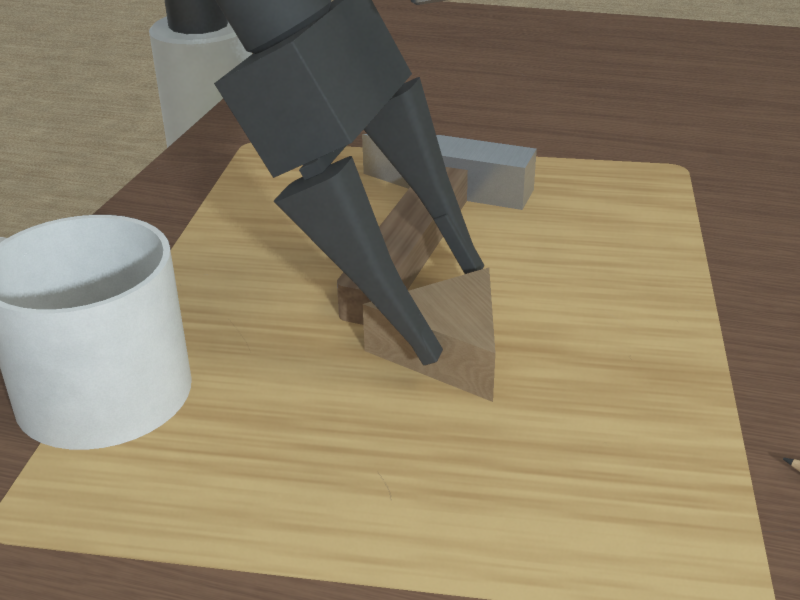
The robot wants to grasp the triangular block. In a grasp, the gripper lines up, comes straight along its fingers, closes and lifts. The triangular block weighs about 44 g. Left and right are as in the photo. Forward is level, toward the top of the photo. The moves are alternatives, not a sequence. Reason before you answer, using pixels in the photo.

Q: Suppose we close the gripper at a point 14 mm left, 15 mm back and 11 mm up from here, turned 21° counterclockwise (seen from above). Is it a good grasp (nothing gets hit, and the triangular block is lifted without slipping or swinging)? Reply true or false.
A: Open fingertips: [425, 275] and [436, 354]
Their height above the table: 29 mm
Way in: clear.
The fingers overlap it by 2 mm from their tips.
They meet a corner or a slope.
That's too steep for friction to hold.
Answer: false

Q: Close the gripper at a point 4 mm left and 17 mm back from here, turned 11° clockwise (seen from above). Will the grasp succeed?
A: Open fingertips: [417, 368] and [480, 297]
Their height above the table: 19 mm
Way in: a finger hits the triangular block at [465, 275].
Answer: No.
